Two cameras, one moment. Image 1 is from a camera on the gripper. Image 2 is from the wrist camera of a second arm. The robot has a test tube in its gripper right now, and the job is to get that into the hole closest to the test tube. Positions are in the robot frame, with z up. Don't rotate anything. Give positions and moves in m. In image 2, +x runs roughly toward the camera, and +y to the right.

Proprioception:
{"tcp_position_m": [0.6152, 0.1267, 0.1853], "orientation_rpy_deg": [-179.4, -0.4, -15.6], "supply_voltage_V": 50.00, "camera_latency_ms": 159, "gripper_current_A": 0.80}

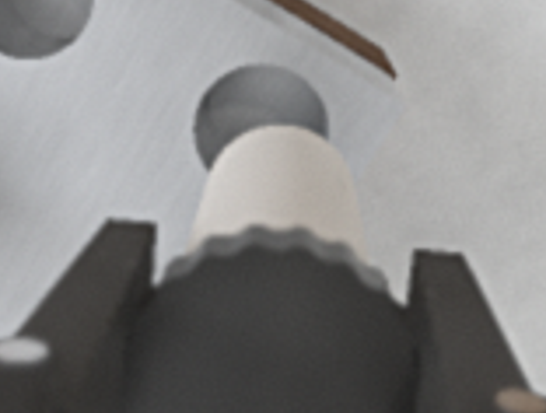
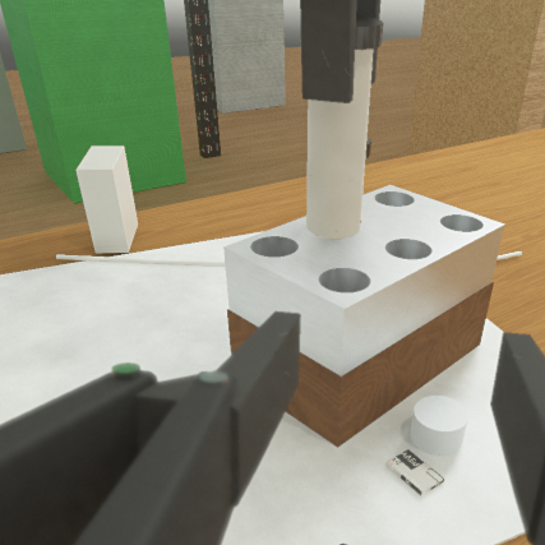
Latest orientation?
[-179.4, -0.4, -15.6]

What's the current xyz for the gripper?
[0.6152, 0.1267, 0.1853]
